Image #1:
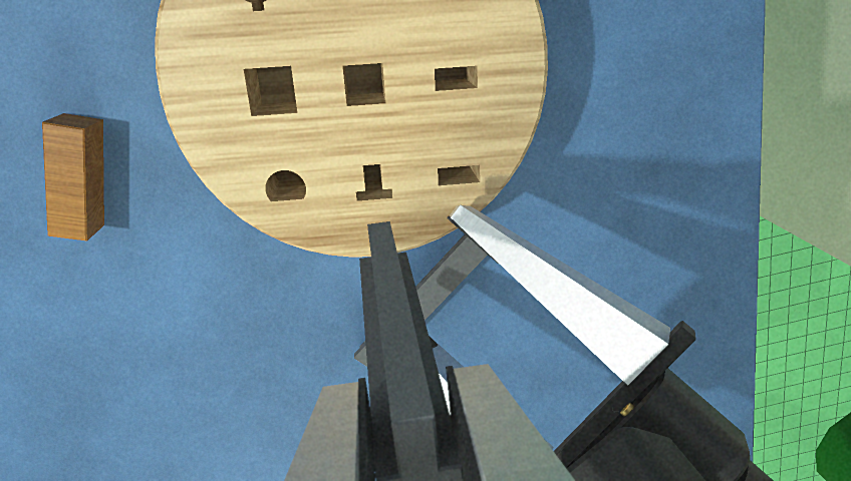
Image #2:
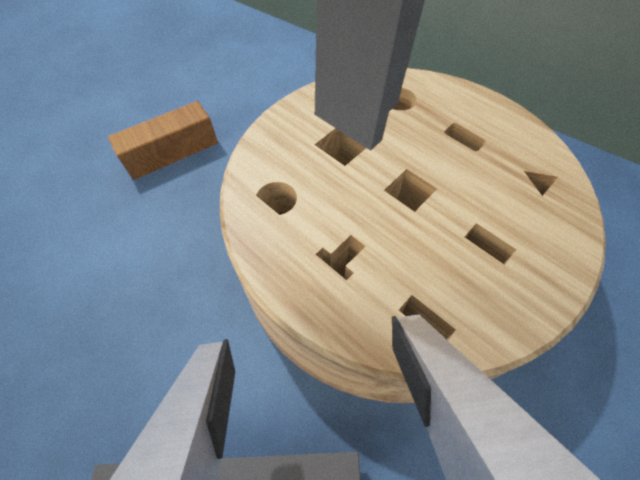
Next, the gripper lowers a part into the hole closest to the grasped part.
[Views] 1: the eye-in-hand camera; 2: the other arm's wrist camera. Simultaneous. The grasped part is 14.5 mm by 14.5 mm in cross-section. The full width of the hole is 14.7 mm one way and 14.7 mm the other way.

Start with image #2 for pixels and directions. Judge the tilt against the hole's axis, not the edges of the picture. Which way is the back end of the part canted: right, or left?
It's canted right.
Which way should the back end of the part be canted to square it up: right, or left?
It should be canted left.
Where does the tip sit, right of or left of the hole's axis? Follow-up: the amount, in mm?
right, 0.6 mm
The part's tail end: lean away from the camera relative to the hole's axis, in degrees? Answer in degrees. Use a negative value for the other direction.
0
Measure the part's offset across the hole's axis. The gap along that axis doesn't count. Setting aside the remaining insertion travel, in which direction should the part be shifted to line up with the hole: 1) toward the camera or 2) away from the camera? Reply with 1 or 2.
2
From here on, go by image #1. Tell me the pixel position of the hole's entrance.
[373, 182]
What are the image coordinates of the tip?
[381, 244]
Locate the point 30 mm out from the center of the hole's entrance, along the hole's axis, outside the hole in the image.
[375, 207]
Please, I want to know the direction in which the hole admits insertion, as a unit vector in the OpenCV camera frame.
[-0.10, -0.39, 0.92]
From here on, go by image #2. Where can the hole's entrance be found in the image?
[344, 253]
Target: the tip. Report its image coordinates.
[363, 115]
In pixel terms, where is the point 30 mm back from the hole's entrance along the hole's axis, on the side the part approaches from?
[350, 203]
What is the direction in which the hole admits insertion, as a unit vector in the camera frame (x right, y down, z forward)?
[0.00, 0.50, 0.87]
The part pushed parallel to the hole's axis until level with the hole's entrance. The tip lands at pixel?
[346, 255]
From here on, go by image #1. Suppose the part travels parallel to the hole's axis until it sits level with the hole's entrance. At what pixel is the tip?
[375, 183]
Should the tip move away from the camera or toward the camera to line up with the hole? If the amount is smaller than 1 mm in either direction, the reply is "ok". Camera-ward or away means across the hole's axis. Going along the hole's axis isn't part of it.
ok
